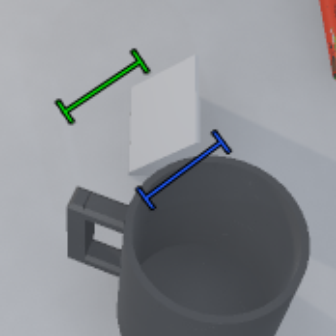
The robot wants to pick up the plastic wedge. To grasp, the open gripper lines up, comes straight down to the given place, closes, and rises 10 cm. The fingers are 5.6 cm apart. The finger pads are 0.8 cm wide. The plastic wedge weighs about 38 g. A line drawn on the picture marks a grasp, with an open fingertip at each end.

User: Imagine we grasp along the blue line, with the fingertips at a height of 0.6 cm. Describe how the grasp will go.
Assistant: It slips out as the fingers close.
